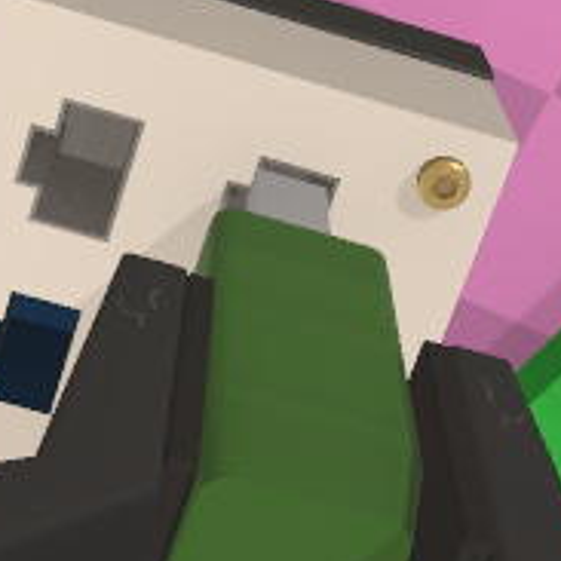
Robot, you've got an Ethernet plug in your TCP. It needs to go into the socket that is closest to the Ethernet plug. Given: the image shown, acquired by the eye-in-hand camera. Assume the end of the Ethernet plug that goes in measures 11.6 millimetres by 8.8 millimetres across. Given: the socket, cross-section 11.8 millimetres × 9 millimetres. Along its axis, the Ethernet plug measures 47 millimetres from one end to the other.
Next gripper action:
Shift the Ethernet plug 0.6 mm right. Then slide it straight in.
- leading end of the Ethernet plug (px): [272, 232]
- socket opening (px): [279, 227]
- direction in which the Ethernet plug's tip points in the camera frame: [0.00, -0.26, 0.96]
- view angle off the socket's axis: 27°
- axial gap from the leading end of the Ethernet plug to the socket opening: 1.3 mm
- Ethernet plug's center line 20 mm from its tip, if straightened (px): [272, 350]
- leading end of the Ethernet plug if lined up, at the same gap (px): [279, 233]
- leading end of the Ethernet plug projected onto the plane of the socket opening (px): [272, 225]
